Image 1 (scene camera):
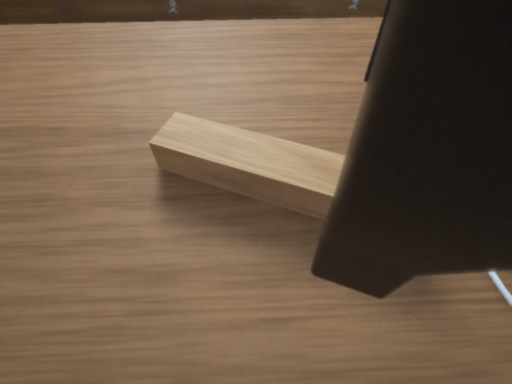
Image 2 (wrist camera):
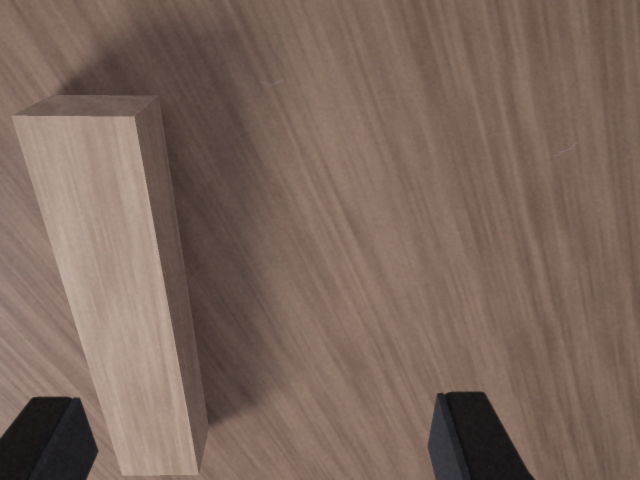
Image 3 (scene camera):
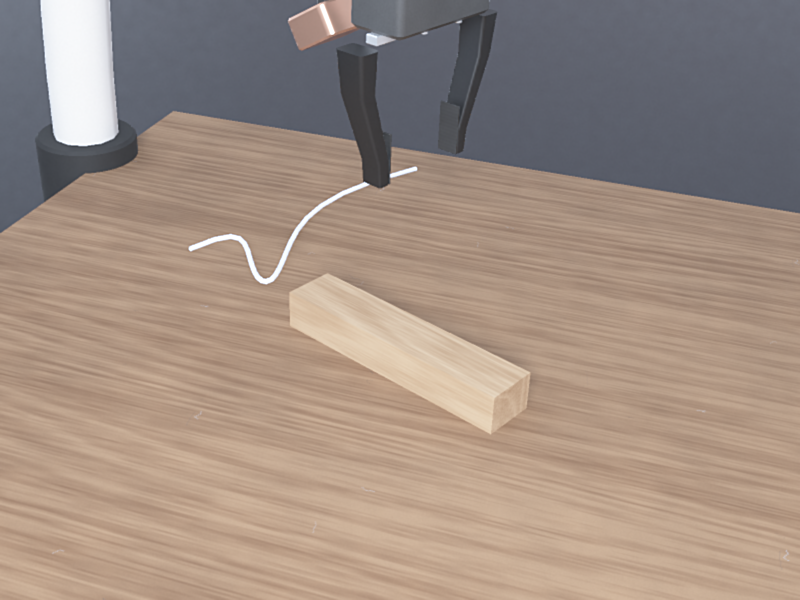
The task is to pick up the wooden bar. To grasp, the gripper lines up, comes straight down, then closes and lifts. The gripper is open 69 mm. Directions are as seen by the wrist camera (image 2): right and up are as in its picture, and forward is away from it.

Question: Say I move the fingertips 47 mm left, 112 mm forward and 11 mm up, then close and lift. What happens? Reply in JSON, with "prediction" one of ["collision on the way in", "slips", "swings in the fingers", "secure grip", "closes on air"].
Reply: {"prediction": "collision on the way in"}
